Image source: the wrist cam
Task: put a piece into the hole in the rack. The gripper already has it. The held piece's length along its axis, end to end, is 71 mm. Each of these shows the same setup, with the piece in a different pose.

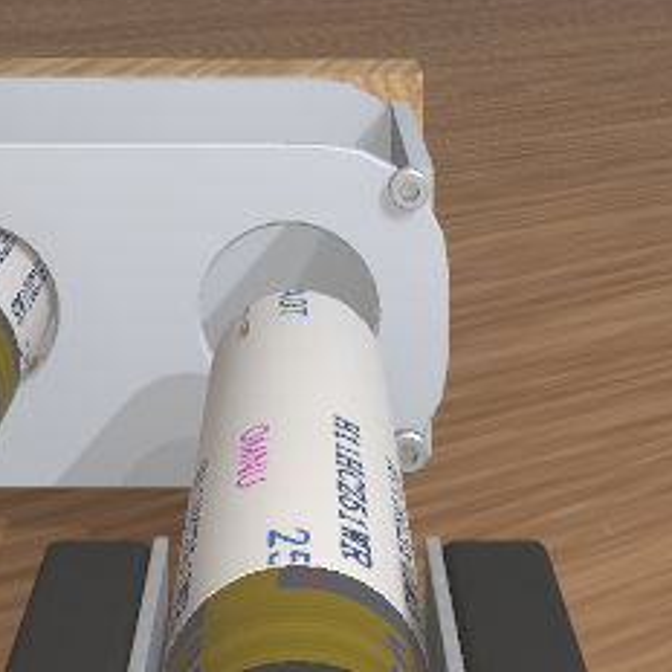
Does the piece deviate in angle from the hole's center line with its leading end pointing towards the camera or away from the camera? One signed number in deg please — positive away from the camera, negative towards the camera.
0

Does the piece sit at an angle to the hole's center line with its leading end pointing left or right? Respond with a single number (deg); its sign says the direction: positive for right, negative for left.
0

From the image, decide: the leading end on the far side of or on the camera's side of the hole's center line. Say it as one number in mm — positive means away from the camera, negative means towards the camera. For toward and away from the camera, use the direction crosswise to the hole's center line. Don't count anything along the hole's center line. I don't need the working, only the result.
+1.4

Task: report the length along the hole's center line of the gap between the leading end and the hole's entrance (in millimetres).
13.8

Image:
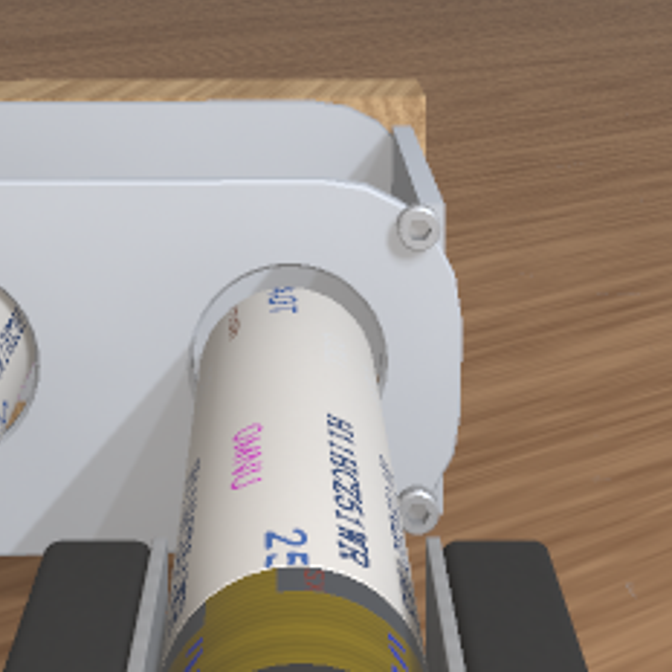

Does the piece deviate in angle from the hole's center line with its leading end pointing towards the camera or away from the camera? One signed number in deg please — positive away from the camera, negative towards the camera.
0

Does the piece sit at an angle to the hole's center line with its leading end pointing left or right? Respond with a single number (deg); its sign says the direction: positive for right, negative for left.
0

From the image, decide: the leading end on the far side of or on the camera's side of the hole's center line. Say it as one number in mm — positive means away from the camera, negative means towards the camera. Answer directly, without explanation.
0.0

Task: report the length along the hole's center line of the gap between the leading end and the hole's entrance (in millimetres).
2.3

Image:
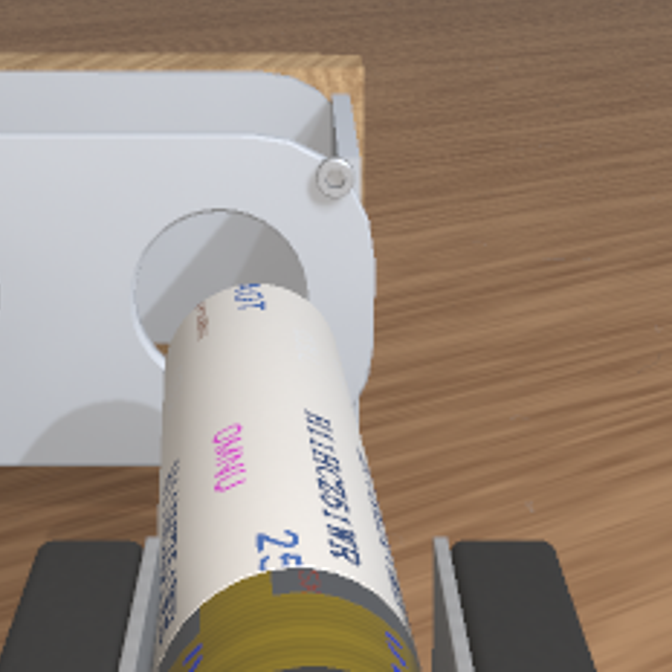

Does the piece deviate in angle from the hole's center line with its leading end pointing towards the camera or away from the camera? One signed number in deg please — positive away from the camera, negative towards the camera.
-1

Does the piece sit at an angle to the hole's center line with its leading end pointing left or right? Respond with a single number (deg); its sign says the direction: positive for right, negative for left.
-6

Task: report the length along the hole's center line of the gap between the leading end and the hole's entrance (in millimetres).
19.8

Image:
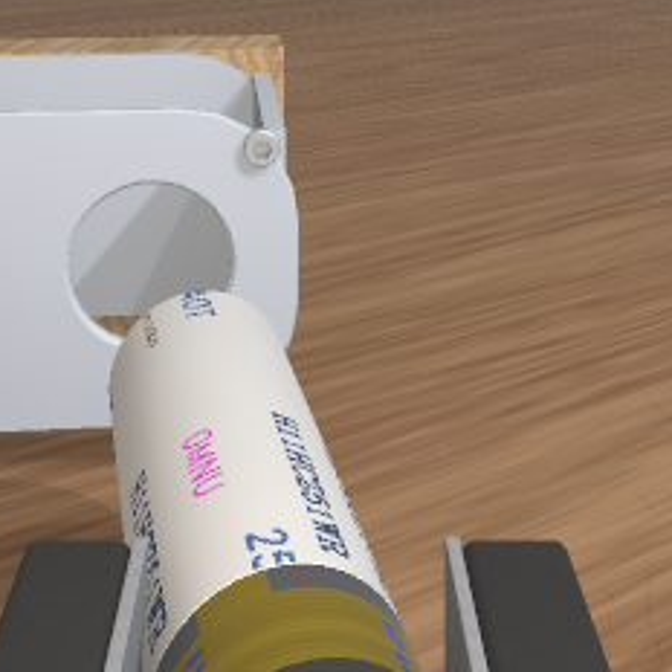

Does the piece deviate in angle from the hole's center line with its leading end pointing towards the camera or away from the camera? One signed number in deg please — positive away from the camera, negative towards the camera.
0

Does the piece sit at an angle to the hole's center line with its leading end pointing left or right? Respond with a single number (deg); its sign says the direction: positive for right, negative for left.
-7

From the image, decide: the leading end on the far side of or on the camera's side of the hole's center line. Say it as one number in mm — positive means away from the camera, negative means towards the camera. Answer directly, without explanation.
+1.7

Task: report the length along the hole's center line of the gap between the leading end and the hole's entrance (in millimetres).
28.7
